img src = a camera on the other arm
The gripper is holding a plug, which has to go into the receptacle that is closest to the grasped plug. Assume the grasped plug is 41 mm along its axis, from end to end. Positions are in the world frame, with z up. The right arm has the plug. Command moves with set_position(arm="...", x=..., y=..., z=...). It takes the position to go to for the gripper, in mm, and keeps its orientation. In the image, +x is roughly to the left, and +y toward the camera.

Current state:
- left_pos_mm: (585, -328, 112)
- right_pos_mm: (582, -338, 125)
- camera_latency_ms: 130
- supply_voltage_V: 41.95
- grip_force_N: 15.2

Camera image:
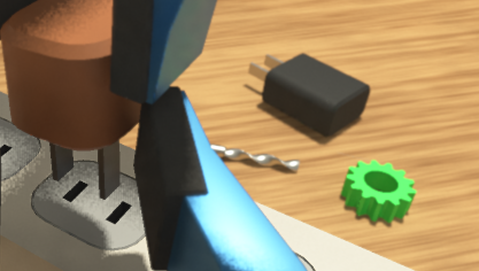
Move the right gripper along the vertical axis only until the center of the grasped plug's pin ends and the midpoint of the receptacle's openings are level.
set_position(arm="right", x=582, y=-338, z=115)

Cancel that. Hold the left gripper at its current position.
set_position(arm="left", x=585, y=-328, z=112)
